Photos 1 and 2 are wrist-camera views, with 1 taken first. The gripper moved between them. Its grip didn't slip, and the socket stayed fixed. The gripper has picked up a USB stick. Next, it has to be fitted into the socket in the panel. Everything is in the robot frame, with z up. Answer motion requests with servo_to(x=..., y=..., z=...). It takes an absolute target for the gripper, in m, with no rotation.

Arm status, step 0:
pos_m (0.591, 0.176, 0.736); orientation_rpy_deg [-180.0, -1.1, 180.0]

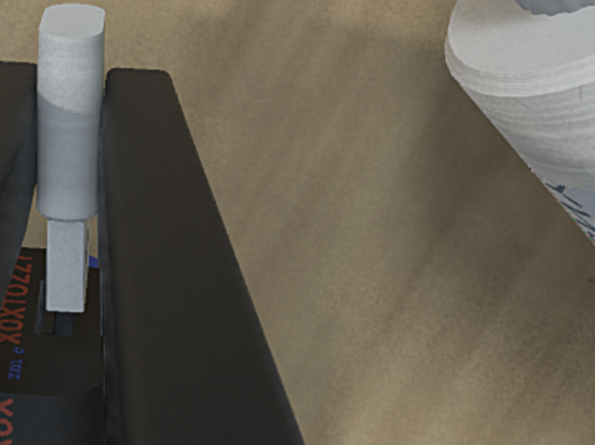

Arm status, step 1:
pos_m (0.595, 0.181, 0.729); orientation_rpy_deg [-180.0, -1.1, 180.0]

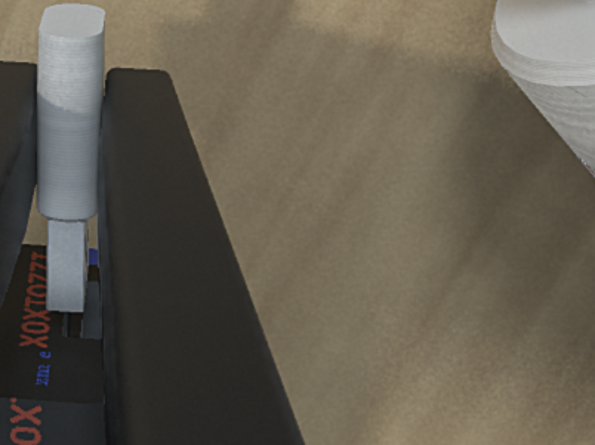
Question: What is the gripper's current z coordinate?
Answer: 0.729 m
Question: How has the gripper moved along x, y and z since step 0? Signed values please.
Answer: (0.004, 0.005, -0.007)
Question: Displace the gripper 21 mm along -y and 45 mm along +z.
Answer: servo_to(x=0.595, y=0.160, z=0.774)
